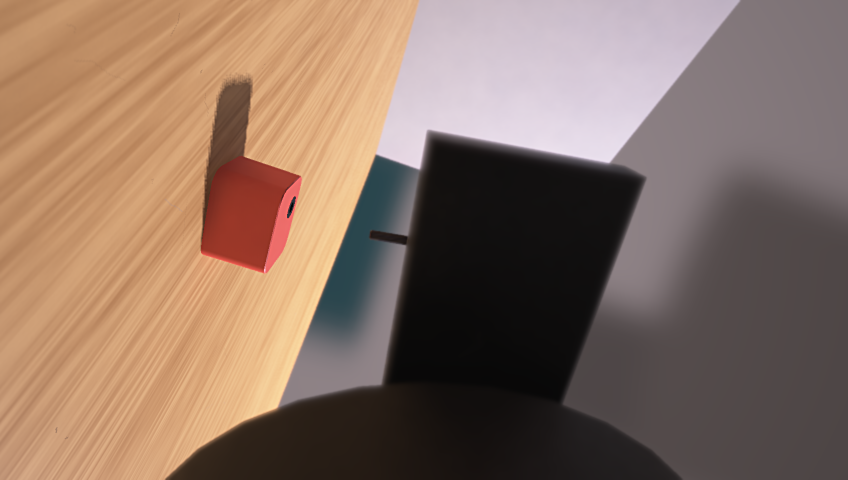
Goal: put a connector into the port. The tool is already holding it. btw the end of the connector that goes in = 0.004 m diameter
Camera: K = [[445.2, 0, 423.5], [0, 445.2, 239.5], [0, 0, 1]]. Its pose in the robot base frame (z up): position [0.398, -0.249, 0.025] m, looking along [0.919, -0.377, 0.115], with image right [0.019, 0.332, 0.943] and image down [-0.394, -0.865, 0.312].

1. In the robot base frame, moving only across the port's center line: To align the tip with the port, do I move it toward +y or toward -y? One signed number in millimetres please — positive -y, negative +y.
-0.8
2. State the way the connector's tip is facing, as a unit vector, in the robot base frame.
[-0.01, -0.16, -0.99]
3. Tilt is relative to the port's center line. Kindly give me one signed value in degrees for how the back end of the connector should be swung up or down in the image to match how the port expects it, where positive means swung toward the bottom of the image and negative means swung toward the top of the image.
+9°
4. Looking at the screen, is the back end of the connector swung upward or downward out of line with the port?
upward
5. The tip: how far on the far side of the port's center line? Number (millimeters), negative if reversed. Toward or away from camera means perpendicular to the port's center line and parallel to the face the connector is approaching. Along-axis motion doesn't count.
0.6
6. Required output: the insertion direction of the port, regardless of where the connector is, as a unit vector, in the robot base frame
[0.00, 0.00, -1.00]
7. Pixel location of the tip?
(369, 234)
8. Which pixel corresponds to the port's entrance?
(291, 207)
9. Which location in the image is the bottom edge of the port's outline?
(289, 212)
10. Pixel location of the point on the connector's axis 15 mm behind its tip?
(406, 240)
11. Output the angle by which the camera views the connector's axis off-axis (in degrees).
87 deg
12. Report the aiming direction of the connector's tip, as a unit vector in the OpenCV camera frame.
[-0.98, -0.17, -0.07]
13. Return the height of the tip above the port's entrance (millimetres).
32.2 mm
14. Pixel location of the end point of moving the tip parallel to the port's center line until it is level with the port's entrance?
(291, 208)
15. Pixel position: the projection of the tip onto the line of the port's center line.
(370, 233)
